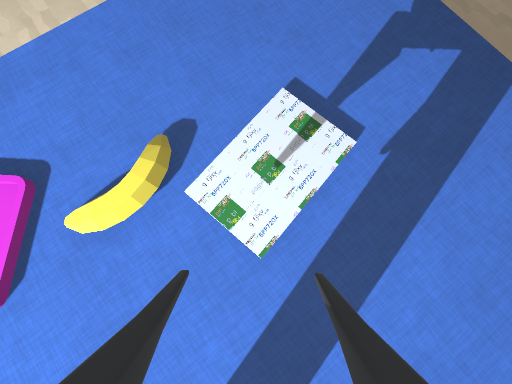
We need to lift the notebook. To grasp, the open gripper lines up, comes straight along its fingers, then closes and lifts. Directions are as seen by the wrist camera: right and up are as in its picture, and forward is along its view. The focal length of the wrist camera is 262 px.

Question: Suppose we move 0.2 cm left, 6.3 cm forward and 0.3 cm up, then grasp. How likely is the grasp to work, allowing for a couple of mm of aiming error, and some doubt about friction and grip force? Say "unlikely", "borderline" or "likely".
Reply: unlikely

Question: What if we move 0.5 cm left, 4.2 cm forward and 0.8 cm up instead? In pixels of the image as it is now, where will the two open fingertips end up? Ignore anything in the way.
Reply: (195, 247) and (296, 249)

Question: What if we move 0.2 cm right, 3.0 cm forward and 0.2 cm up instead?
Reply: (202, 257) and (308, 260)

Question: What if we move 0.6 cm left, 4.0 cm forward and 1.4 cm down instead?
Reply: (194, 274) and (296, 276)

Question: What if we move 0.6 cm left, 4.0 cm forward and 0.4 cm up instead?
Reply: (194, 252) and (295, 254)
